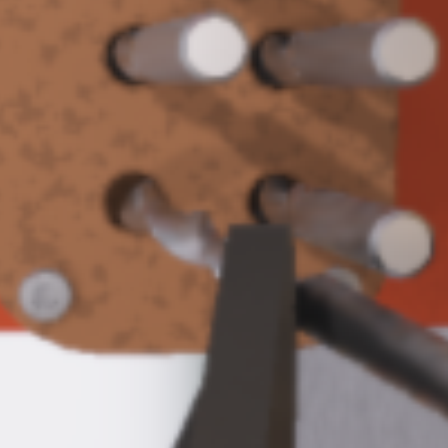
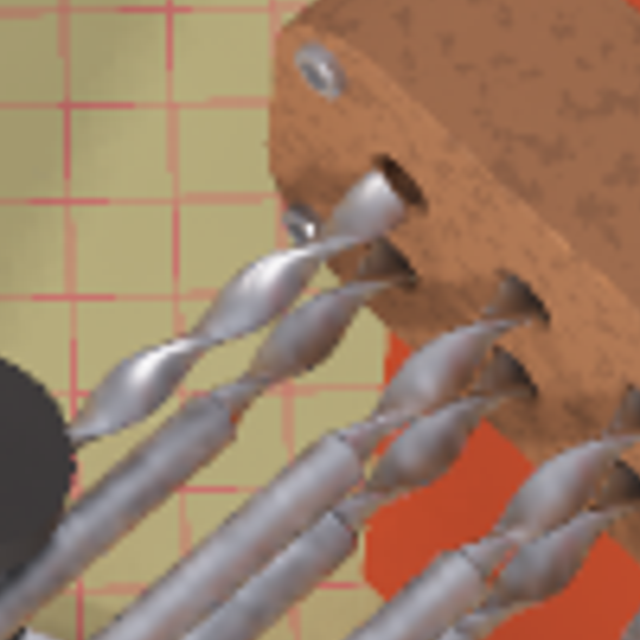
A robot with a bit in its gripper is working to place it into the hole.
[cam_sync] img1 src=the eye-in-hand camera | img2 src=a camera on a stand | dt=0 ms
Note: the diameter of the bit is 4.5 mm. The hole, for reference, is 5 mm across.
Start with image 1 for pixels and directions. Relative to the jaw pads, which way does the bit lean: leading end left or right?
left
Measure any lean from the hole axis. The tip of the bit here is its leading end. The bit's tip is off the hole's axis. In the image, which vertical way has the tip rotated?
Up
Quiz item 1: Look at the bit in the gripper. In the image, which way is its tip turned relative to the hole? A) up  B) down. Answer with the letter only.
A
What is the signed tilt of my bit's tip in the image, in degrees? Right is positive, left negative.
-16°
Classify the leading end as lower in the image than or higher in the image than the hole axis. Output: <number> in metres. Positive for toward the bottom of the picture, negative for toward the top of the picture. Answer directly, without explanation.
0.000
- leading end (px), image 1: (136, 202)
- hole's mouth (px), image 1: (135, 202)
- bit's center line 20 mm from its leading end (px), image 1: (239, 260)
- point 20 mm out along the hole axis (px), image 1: (165, 218)
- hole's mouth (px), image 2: (400, 185)
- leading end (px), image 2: (392, 192)
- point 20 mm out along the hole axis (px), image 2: (200, 360)
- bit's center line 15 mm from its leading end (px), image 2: (225, 319)
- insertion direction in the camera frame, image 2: [0.73, -0.65, 0.20]
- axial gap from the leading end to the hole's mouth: 0.001 m
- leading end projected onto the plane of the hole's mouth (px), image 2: (400, 186)
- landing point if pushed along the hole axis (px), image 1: (135, 201)
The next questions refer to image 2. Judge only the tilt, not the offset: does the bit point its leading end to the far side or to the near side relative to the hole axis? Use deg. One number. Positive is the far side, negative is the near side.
-19
